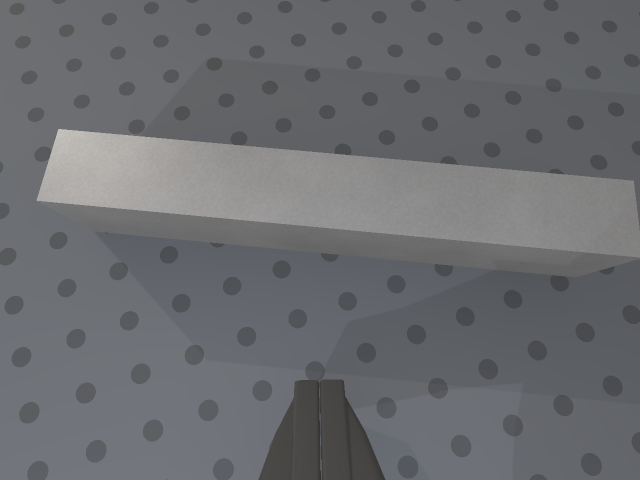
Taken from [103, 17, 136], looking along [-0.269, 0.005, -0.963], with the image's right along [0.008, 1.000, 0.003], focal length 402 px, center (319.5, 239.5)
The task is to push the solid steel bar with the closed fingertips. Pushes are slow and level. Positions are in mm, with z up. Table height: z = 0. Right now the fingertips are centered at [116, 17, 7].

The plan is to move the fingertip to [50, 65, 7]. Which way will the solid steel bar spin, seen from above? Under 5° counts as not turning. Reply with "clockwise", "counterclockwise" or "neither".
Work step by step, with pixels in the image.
The push goes from [319, 398] to [455, 191].
In the image, it goes mostly up.
The center of mass is at [335, 208]. Projected to the push's height, it's at [334, 216].
The push's line passes right of the center of mass.
Pushing up, right of the center of mass, turns it counterclockwise.
Answer: counterclockwise

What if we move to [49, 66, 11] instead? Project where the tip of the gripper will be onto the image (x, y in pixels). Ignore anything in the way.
[462, 185]

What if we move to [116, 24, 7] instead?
[342, 395]

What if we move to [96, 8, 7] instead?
[289, 329]
